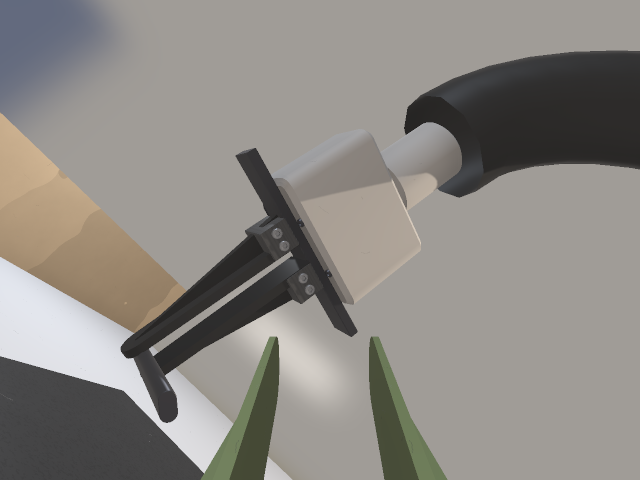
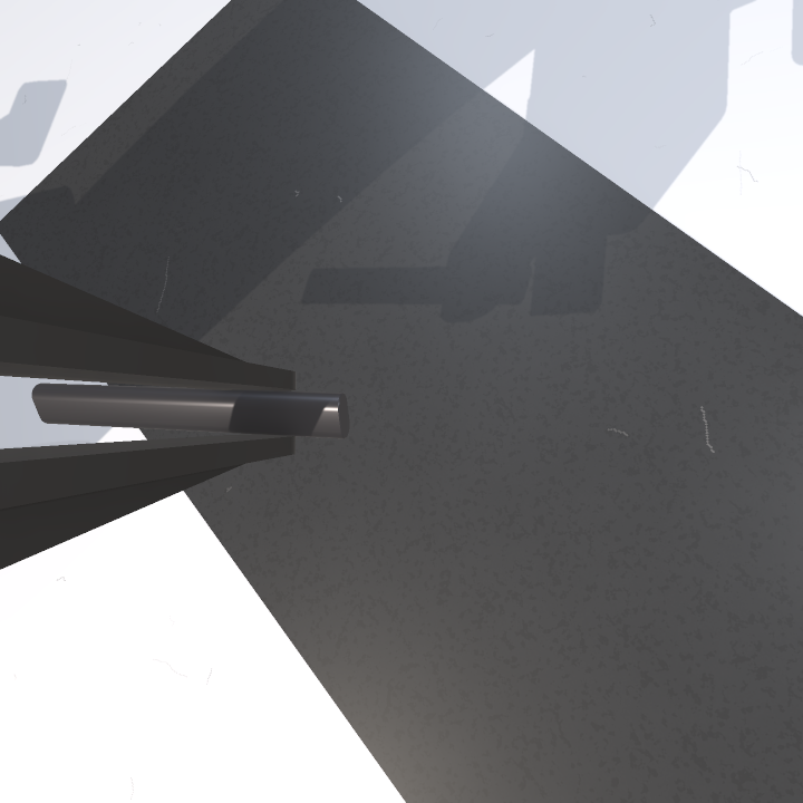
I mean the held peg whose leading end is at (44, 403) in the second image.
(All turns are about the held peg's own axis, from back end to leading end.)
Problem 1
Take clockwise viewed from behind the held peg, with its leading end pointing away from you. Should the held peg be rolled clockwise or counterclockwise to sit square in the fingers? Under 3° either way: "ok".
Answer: clockwise
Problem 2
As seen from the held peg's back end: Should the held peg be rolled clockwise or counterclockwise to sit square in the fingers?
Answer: clockwise
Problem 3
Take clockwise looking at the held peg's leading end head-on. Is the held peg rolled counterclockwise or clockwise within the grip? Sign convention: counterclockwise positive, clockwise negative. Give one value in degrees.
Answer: -28
